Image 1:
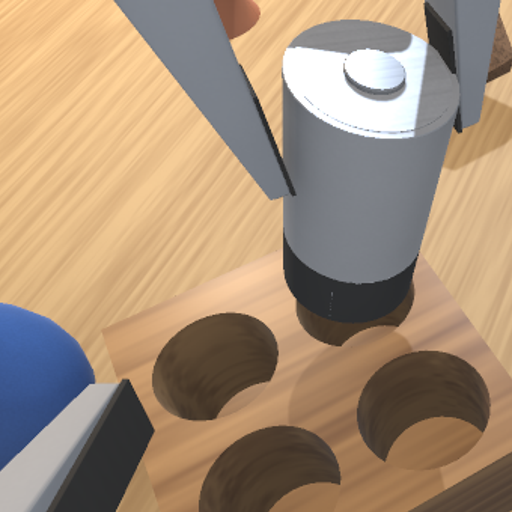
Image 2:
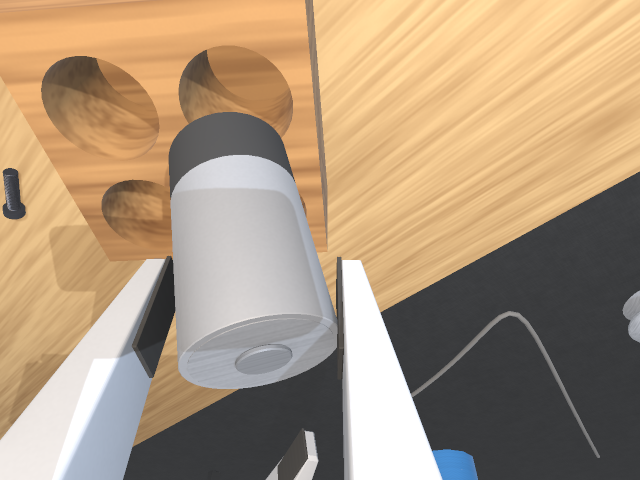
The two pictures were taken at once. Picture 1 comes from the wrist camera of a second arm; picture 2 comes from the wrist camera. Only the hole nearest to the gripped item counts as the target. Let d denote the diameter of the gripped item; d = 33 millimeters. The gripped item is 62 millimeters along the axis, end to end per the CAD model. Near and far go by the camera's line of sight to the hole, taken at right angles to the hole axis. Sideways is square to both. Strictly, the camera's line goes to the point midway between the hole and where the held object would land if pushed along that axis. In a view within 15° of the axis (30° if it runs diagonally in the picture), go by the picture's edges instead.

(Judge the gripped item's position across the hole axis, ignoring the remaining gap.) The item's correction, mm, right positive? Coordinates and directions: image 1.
-1 mm
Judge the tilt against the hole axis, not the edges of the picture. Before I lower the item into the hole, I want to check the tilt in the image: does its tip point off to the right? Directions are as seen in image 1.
No
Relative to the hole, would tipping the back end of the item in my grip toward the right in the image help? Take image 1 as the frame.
No
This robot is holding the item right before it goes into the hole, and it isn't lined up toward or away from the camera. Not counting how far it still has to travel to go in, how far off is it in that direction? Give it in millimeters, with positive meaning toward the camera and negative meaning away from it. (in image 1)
+8 mm
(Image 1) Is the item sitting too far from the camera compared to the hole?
No
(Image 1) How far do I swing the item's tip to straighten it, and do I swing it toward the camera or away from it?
8°, toward the camera
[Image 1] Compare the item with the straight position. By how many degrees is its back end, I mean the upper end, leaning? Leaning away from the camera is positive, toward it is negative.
-8°
